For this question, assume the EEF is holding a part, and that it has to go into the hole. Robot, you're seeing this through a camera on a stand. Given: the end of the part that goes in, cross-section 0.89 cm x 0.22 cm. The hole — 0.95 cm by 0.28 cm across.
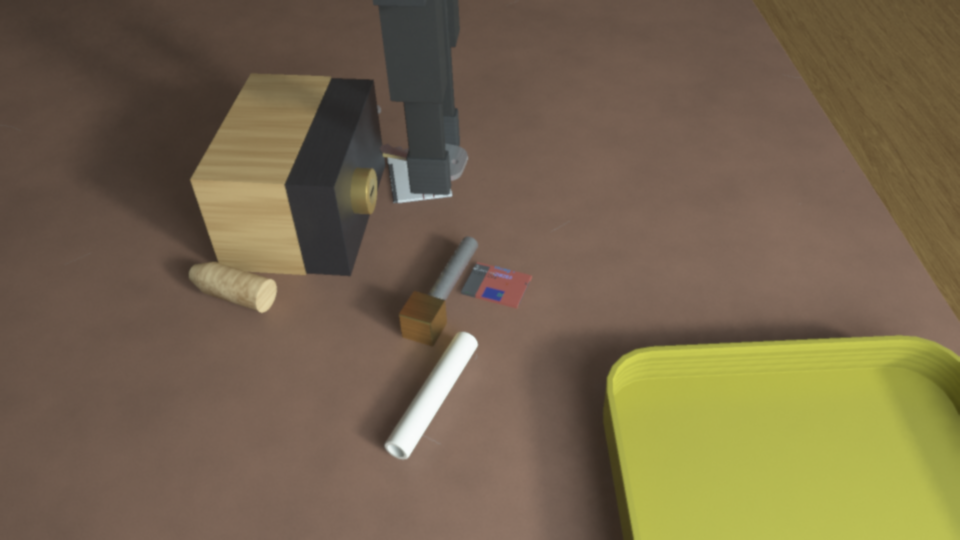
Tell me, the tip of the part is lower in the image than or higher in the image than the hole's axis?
higher

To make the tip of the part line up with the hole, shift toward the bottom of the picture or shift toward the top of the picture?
down

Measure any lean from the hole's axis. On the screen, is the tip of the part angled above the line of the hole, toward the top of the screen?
Yes

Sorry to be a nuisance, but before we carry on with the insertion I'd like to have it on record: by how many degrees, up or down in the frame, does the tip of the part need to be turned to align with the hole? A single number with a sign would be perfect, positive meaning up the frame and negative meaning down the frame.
-9°

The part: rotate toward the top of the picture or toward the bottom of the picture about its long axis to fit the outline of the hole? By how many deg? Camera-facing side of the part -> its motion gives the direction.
Can't tell exactly from this view: probably between 27 deg up and 2 deg down. I'd look again from closer, or from another side.
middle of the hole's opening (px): (372, 191)
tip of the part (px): (380, 148)
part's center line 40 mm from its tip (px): (450, 163)
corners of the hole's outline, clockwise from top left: (373, 184), (374, 187), (370, 198), (369, 194)
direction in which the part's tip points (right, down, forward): [-0.97, -0.21, 0.14]
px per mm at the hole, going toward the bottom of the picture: 1.8
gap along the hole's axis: 3.7 mm
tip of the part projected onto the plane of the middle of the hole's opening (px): (374, 148)
